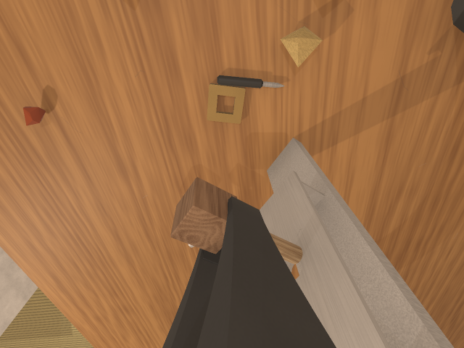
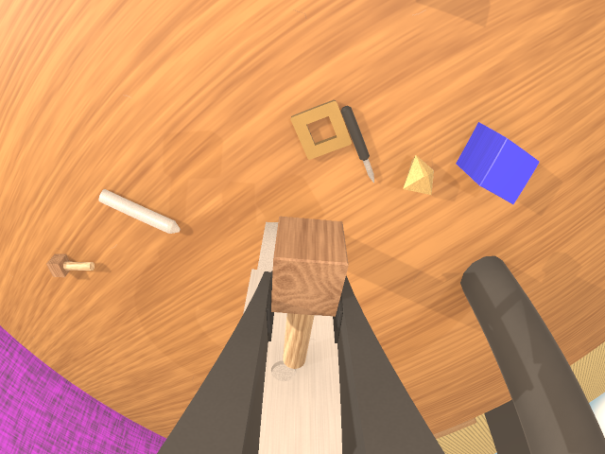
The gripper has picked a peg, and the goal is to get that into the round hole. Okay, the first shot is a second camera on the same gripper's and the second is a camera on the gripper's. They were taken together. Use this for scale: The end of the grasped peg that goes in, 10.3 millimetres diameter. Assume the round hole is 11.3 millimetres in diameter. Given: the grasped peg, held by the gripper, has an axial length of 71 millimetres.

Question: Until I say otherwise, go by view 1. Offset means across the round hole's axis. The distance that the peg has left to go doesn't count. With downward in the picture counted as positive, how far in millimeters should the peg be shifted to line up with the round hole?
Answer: +7.5 mm

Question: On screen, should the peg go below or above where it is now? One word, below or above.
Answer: below

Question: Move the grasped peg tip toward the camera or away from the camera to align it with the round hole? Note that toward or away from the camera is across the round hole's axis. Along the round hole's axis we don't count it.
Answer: toward

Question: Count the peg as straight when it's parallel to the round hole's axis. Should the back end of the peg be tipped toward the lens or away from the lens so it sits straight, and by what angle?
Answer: Away from the lens, 5°

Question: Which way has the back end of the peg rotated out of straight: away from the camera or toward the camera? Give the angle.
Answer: Toward the camera, 5°
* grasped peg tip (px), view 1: [295, 254]
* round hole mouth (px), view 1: [294, 269]
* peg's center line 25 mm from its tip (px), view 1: [261, 239]
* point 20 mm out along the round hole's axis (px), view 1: [264, 256]
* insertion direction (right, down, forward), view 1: [0.85, 0.44, 0.27]
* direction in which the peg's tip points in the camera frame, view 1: [0.83, 0.44, 0.35]
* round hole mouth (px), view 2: [283, 370]
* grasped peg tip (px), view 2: [294, 359]
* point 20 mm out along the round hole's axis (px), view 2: [283, 344]
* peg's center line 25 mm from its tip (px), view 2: [298, 327]
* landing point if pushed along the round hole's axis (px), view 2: [294, 359]
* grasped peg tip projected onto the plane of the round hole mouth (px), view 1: [296, 255]

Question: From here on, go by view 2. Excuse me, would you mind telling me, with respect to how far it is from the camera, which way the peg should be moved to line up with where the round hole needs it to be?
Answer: Nearer the camera

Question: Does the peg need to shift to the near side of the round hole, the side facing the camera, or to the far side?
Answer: near
